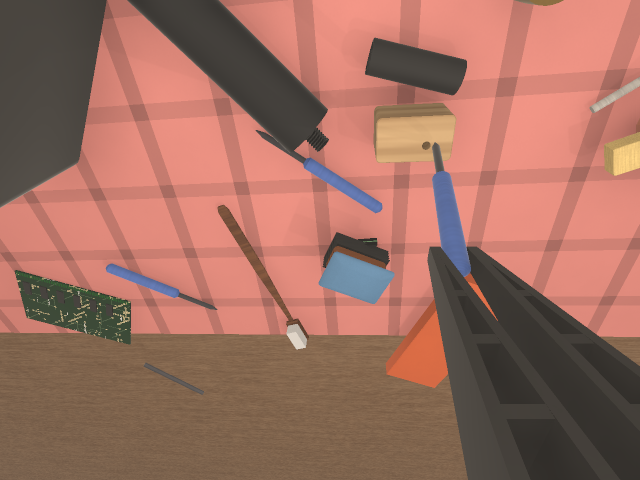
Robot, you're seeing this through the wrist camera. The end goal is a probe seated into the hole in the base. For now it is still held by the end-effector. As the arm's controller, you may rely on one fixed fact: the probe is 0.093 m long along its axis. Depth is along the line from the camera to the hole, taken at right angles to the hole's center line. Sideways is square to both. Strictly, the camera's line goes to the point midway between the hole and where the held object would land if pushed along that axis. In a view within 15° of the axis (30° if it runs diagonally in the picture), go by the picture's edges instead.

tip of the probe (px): (435, 142)
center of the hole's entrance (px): (426, 145)
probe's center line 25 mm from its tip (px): (439, 166)
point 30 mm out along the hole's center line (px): (437, 168)
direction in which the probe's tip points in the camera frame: [0.17, -0.65, 0.74]
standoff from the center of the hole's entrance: 2.1 mm
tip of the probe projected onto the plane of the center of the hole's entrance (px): (434, 141)
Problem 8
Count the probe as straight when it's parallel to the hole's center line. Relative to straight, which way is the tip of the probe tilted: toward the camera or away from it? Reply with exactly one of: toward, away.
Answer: toward
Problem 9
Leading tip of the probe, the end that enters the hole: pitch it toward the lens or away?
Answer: Away
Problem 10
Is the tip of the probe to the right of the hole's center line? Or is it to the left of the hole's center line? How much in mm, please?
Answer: 4.4 mm right
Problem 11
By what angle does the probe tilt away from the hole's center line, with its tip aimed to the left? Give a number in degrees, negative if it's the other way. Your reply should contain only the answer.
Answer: -8
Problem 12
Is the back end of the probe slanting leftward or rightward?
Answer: It slants leftward.
